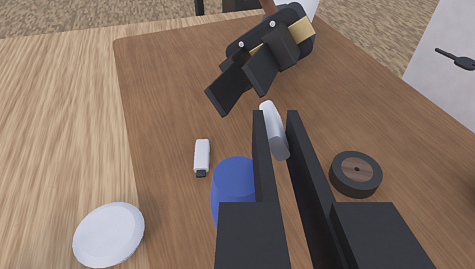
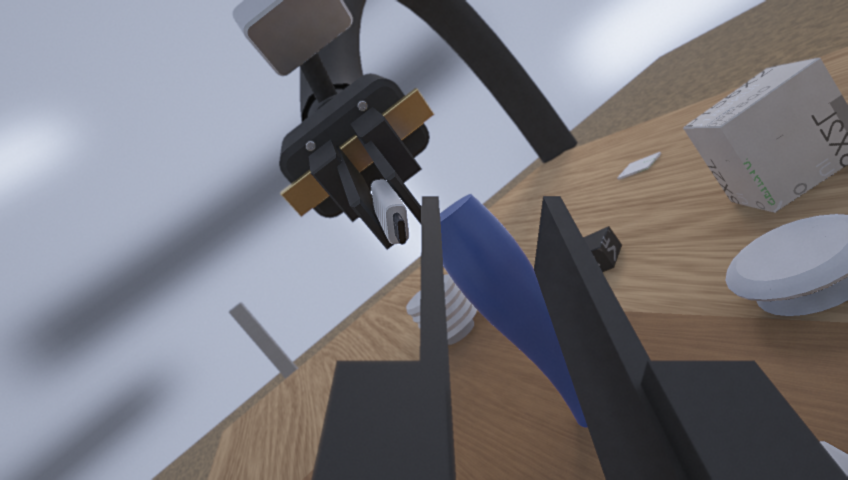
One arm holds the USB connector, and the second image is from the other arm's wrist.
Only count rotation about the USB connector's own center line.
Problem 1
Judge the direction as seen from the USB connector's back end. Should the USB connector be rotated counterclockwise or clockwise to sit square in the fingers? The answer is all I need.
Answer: Clockwise
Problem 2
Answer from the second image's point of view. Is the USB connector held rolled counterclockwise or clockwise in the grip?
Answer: Clockwise
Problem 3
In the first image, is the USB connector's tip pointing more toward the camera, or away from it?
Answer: Away
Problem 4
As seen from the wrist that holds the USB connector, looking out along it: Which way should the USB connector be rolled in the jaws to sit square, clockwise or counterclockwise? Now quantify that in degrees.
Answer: Clockwise, 30°
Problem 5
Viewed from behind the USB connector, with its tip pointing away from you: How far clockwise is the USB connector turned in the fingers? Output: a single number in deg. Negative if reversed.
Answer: -30
